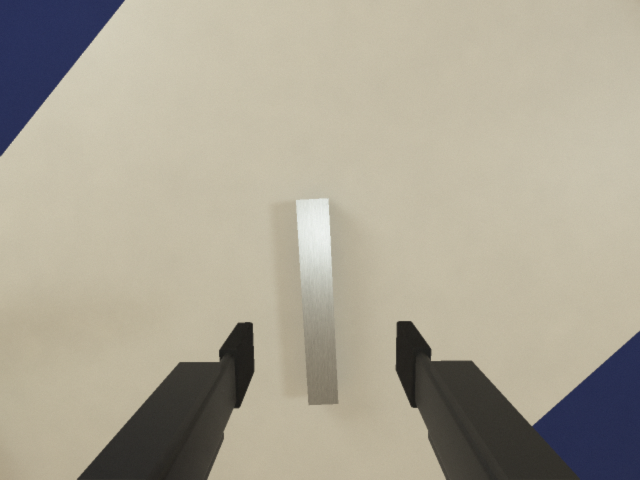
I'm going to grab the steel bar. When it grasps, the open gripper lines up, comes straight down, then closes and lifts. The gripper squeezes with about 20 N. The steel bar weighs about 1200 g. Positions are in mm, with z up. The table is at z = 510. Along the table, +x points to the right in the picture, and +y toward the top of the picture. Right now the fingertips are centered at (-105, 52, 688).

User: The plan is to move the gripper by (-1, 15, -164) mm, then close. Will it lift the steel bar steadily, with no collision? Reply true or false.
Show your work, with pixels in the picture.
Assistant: Open fingertips: (287, 257) and (357, 256)
Their height above the table: 14 mm
Way in: clear.
The fingers overlap it by 11 mm from their tips.
Width at the pads: 29 mm
Once gripped, the pads press on it head-on.
Weight: about 1200 g
Center of mass: (318, 301), 45 mm horizontally from the middle of where it's gripped
That's more twist than the pads can resist.
Answer: false

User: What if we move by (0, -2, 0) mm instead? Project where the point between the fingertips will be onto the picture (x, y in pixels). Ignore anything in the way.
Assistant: (324, 350)

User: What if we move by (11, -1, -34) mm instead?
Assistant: (343, 321)
